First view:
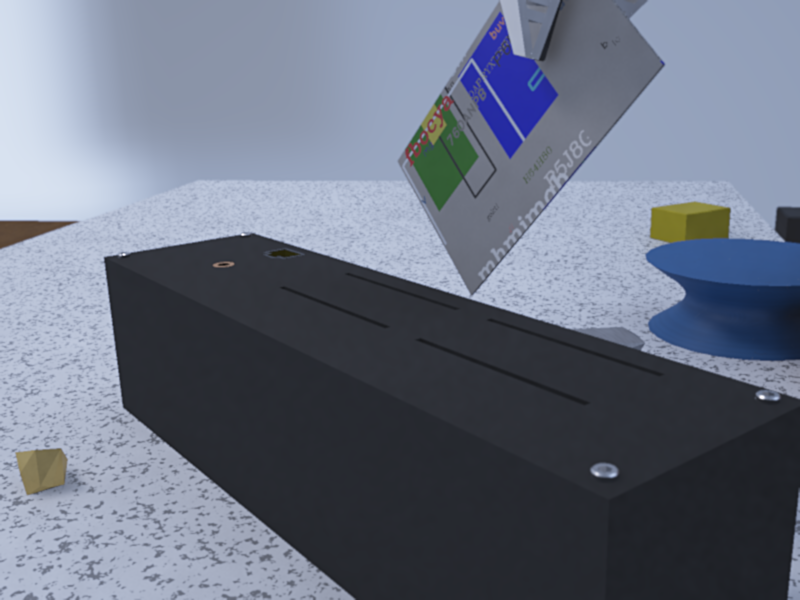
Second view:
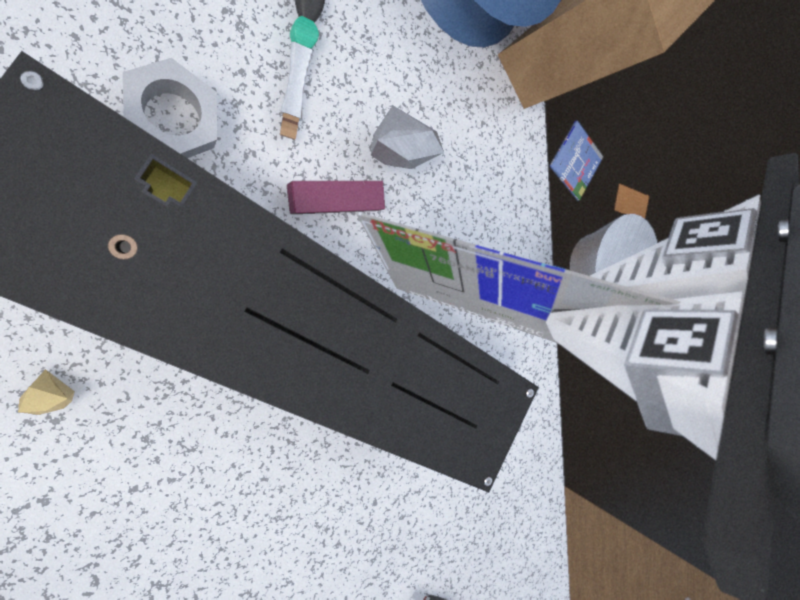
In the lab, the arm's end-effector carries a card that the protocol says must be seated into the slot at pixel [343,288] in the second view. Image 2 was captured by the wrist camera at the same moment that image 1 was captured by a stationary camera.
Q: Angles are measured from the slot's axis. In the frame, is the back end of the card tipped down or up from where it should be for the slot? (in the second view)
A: down
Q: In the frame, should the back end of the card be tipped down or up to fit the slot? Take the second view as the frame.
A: up
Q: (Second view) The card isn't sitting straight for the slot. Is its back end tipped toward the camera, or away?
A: Away
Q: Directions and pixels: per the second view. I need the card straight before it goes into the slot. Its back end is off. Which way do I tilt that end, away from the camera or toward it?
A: Toward the camera.
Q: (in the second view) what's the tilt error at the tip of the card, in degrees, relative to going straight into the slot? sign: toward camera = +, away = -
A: +40°
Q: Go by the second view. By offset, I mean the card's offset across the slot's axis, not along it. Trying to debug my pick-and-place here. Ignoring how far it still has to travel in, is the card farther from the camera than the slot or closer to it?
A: Farther
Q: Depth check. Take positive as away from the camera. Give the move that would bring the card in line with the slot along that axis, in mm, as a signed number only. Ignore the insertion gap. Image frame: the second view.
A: -5.5
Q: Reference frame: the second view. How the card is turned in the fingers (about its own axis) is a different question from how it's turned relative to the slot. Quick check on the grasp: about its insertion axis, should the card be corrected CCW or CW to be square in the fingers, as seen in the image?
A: CW
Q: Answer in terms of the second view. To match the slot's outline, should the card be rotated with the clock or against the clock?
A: against
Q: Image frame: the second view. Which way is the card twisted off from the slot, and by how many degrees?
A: Clockwise, 4°
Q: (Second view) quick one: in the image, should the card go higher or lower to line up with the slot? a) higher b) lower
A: b
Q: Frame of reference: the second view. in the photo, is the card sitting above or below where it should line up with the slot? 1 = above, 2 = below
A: 1
